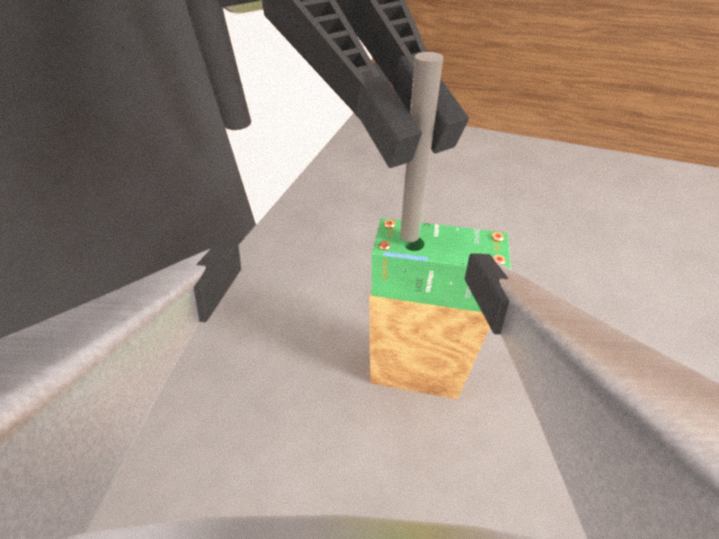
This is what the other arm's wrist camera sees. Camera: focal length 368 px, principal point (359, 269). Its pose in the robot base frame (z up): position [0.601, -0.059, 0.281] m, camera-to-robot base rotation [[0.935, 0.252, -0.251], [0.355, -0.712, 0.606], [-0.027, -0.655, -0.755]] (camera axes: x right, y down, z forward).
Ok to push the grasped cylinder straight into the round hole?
No. Tilt the grasped cylinder's back end 2° nearer to the camera, pivoting on its tip. Shift the grasped cylinder 3 mm to the right and 2 mm nearer to the camera. Then slide it straight in.
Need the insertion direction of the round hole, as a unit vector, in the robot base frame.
[0.00, 0.00, -1.00]
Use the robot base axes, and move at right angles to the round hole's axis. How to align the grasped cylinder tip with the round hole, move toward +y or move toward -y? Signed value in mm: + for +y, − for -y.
-1
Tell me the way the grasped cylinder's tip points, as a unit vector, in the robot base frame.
[0.00, -0.04, -1.00]
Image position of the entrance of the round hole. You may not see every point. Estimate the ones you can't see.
(413, 243)
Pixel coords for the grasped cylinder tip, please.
(409, 235)
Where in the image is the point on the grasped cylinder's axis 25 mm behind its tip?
(414, 193)
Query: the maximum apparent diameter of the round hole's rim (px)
22
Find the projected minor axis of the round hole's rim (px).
15
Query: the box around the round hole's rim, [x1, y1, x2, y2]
[403, 236, 424, 251]
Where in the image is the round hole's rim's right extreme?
(424, 244)
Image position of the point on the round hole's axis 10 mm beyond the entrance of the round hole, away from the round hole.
(415, 228)
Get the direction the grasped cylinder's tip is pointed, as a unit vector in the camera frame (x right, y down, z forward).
[0.02, 0.68, 0.73]
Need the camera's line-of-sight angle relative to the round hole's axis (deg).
45
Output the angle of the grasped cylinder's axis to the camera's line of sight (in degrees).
49
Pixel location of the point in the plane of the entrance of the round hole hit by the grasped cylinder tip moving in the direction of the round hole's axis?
(408, 240)
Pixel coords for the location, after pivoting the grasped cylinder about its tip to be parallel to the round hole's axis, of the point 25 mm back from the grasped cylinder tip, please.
(413, 195)
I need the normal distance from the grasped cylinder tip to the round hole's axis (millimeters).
3
